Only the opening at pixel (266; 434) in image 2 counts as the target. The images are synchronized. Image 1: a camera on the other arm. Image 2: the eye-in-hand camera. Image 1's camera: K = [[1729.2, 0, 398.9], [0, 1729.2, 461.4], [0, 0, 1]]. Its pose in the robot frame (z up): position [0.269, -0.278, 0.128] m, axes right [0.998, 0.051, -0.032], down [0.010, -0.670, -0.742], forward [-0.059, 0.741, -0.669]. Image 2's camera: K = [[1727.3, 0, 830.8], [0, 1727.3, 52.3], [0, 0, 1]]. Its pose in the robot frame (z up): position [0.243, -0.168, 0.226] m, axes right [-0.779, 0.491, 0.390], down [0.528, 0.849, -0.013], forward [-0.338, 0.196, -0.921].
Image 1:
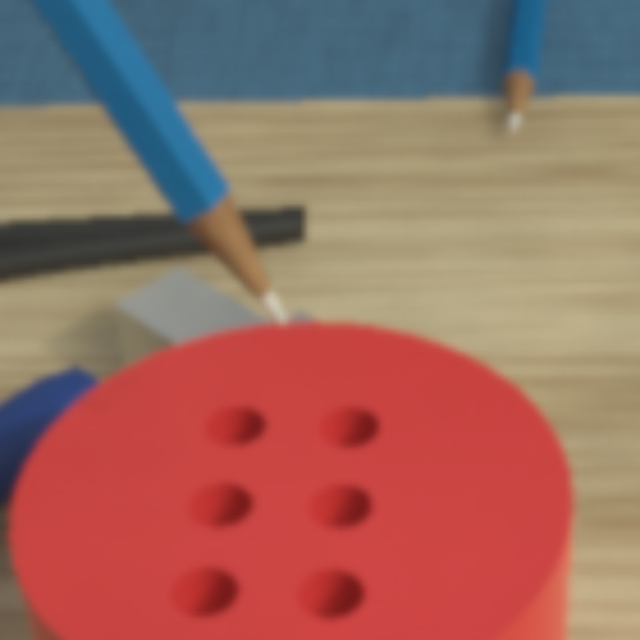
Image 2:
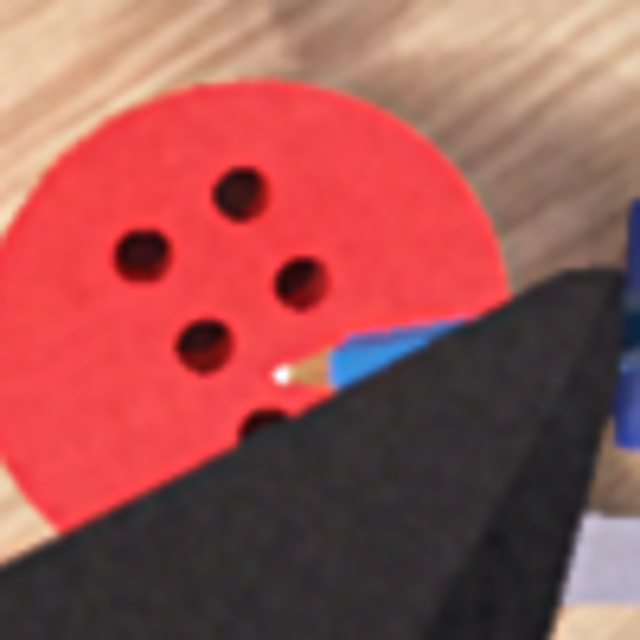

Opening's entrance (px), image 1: (349, 427)
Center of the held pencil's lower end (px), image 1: (282, 322)
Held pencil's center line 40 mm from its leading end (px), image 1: (76, 13)
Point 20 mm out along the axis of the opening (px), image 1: (340, 296)
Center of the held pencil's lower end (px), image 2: (276, 375)
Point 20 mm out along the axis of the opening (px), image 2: (281, 466)
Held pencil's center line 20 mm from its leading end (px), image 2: (370, 363)
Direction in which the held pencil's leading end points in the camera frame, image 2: [-0.73, 0.19, 0.66]
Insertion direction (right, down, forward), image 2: [-0.39, 0.01, 0.92]
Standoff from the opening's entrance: 24 mm
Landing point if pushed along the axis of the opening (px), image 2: (259, 346)
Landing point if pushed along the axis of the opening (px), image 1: (298, 483)
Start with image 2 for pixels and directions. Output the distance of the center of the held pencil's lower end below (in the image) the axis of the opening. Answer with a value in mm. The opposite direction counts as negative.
-12
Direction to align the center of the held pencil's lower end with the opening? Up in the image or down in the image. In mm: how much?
Down, 12 mm
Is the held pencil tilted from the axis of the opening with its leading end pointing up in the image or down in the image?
Down
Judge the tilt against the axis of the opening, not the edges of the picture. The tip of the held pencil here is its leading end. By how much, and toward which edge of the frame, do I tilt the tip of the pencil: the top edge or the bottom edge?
10° toward the top edge
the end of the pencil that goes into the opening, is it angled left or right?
left
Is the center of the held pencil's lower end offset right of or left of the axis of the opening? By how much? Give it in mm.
Left, 1 mm
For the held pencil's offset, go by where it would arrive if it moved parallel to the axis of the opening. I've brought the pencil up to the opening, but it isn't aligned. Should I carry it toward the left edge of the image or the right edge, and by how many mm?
The right edge, 1 mm
